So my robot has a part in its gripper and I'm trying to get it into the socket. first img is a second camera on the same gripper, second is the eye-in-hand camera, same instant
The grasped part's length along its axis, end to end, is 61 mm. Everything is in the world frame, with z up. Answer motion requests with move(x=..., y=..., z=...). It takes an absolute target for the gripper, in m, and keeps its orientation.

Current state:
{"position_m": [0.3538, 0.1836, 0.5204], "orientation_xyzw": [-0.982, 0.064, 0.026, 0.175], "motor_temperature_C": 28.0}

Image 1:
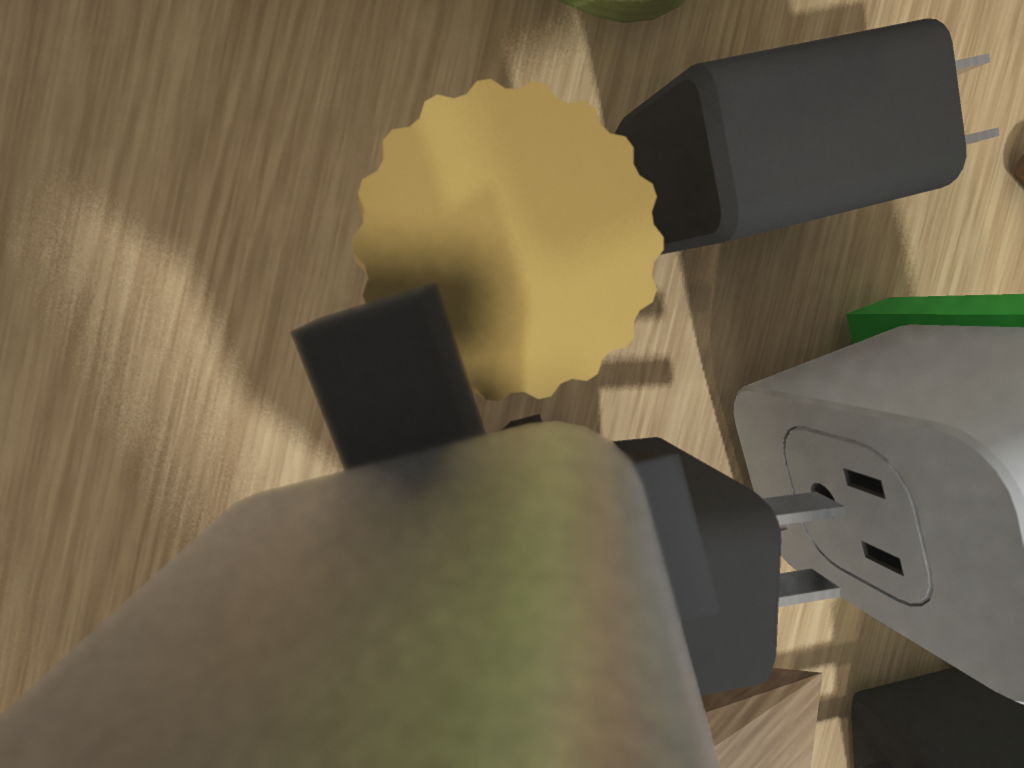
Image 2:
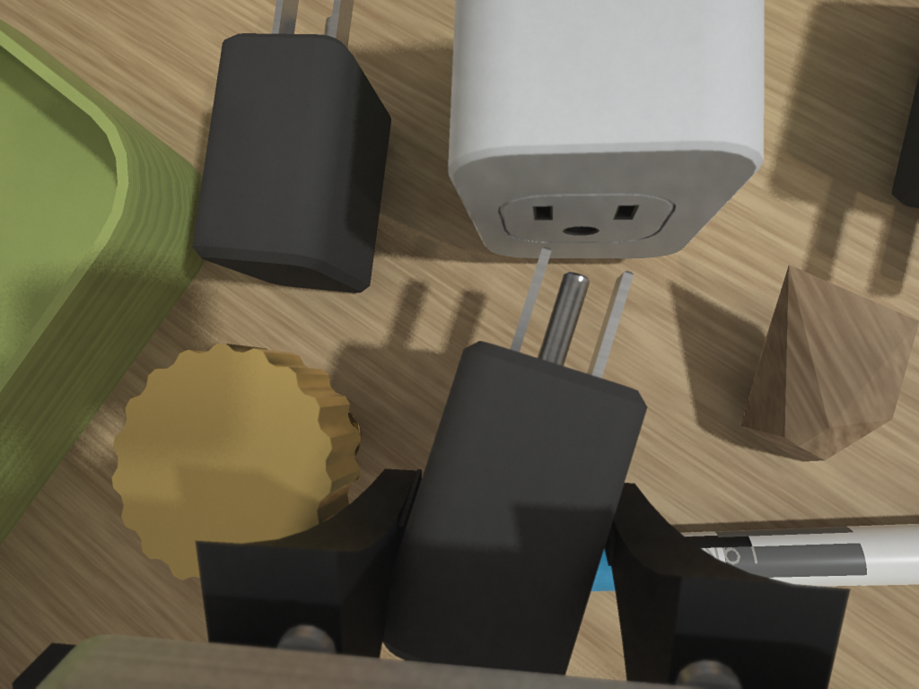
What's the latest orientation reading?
[-0.982, 0.064, 0.026, 0.175]
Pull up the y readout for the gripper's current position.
0.1836 m
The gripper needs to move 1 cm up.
move(x=0.3538, y=0.1836, z=0.5304)
